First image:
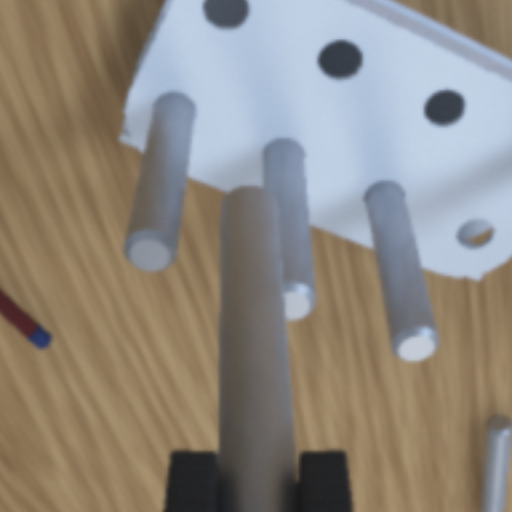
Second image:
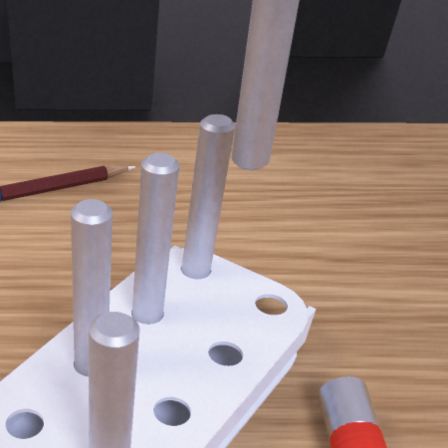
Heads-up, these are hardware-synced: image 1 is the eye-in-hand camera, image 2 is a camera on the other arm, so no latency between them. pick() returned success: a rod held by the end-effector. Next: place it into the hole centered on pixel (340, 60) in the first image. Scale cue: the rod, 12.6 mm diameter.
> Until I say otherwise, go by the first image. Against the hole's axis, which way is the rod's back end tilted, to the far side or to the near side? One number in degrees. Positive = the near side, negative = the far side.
-2

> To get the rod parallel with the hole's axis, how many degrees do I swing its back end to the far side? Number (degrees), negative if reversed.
-2

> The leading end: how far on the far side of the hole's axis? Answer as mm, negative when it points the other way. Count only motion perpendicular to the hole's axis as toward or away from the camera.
+1.1

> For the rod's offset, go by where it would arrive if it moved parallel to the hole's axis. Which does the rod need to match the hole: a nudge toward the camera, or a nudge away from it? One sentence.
It needs a nudge toward the camera.

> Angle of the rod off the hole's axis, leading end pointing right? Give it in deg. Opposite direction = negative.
-1
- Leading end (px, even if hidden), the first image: (249, 203)
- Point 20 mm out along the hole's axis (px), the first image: (346, 93)
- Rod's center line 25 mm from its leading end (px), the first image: (251, 280)
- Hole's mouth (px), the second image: (225, 353)
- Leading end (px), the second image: (249, 163)
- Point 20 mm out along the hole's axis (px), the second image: (234, 314)
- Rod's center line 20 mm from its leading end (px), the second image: (259, 105)
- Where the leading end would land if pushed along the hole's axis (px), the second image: (221, 308)
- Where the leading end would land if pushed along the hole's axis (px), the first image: (251, 71)
